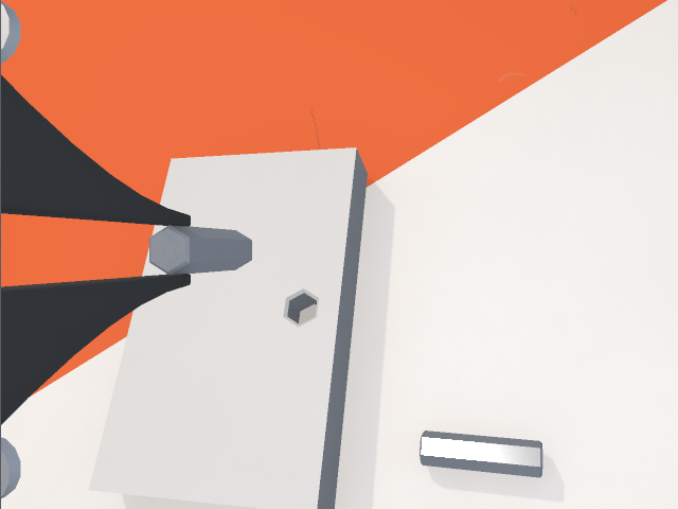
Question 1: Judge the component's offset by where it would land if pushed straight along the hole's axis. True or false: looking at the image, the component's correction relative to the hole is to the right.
True

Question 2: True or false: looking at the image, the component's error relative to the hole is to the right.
False

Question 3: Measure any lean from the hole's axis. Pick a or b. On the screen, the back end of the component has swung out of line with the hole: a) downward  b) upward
a

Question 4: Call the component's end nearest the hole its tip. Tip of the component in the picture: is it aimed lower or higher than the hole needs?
higher

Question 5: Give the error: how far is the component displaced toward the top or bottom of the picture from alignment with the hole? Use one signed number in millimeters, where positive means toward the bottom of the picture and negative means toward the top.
+1.2 mm

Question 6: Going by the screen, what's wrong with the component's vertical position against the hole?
It's low
